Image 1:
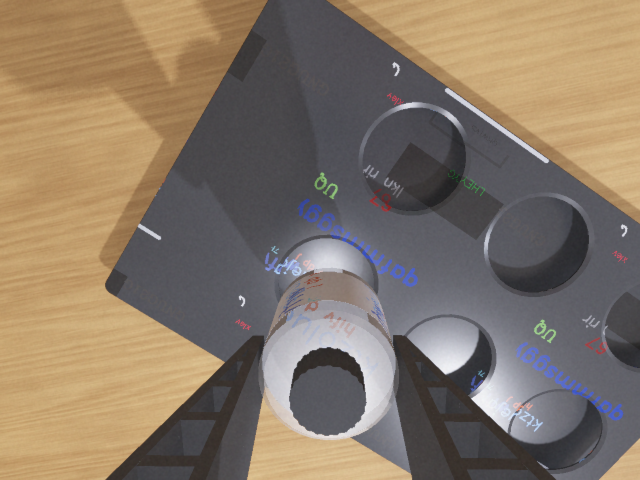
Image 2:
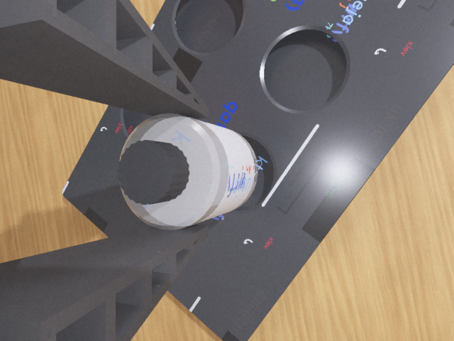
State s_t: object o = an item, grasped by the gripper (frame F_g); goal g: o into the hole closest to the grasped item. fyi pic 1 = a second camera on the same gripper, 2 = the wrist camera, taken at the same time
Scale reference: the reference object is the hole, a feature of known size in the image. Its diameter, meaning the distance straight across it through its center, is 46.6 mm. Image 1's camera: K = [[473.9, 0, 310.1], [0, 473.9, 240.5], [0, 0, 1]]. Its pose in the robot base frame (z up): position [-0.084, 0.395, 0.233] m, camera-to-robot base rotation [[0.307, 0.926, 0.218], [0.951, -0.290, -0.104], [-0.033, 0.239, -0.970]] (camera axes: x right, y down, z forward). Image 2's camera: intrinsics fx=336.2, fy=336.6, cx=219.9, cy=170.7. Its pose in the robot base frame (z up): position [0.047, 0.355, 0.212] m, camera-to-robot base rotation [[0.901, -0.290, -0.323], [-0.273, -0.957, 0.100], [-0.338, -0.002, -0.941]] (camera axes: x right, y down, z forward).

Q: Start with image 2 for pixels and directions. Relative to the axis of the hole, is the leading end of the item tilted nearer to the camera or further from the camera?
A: nearer
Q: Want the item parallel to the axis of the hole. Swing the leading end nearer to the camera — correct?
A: no
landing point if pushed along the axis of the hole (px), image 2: (238, 170)
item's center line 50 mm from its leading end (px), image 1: (328, 375)
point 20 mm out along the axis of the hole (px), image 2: (225, 173)
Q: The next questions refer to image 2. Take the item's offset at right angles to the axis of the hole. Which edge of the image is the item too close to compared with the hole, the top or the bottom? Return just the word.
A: top
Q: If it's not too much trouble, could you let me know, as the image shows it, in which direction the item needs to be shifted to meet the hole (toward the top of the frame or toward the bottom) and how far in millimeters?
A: Toward the bottom of the frame, 1 mm
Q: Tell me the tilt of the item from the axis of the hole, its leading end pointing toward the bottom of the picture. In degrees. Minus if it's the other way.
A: -1
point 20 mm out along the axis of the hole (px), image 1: (326, 300)
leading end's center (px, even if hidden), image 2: (218, 170)
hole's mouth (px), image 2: (235, 172)
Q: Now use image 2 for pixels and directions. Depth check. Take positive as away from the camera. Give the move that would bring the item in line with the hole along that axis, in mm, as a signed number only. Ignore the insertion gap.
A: +1
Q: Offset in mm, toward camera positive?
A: 1 mm
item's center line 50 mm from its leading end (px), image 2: (167, 171)
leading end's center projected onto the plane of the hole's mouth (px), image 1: (329, 288)
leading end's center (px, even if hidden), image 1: (329, 317)
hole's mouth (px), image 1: (326, 285)
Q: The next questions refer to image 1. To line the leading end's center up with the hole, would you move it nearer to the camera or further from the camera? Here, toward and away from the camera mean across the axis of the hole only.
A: nearer
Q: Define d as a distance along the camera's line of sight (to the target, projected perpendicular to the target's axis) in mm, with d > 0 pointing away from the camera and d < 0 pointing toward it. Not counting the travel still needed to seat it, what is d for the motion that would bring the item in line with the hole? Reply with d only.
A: -1
